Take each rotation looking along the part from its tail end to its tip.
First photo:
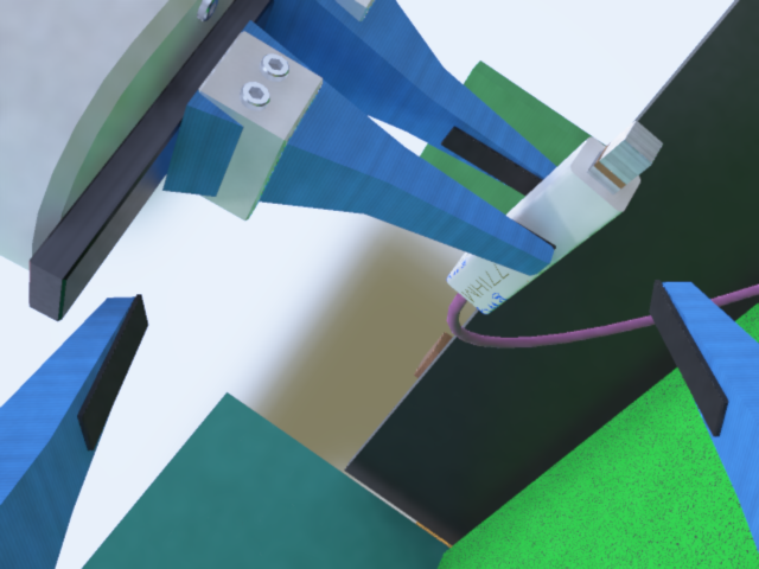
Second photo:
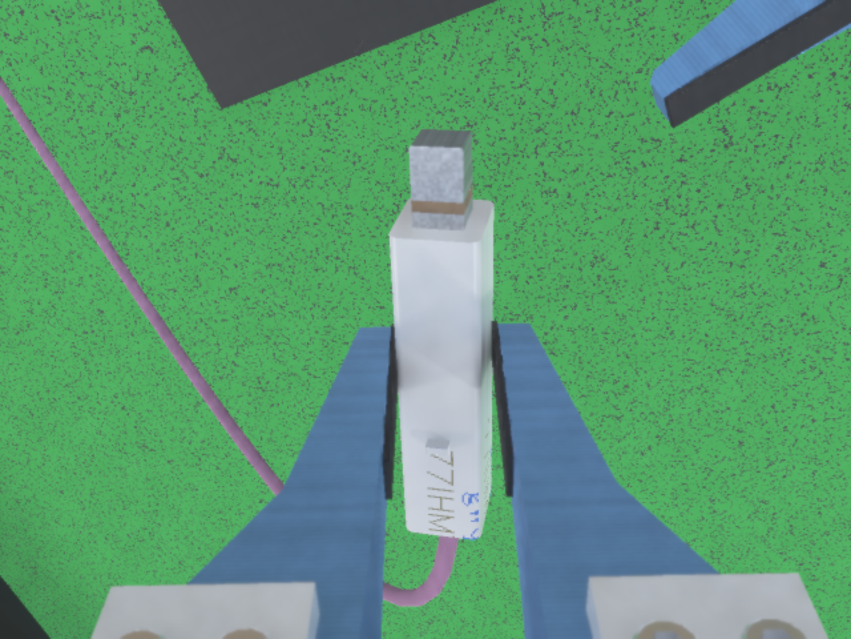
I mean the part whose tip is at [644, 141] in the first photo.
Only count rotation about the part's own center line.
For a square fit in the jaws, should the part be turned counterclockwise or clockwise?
clockwise

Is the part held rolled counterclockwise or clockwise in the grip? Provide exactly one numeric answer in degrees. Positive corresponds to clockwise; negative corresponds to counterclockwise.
-11.7
